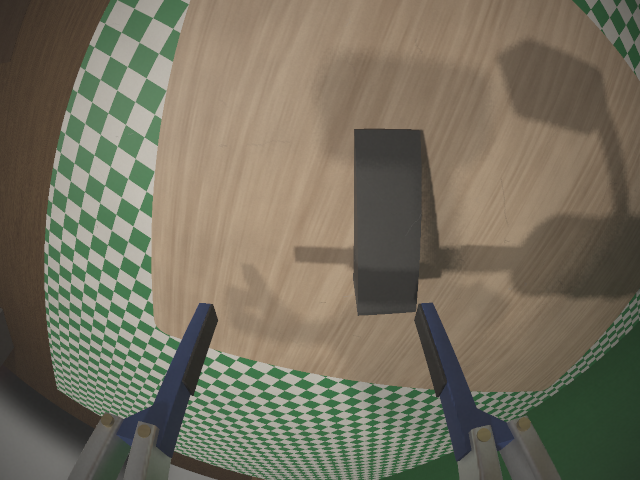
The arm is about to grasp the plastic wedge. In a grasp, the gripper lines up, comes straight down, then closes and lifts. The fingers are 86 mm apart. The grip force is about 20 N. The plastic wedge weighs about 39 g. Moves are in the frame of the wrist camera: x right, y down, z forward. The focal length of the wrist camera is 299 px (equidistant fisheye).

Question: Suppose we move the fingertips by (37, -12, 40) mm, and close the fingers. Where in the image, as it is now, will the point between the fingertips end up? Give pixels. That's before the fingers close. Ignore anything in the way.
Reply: (384, 274)

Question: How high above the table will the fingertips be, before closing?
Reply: 8 mm

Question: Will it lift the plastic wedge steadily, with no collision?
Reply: Yes.

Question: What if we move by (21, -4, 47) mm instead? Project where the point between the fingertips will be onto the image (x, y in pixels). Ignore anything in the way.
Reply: (353, 287)
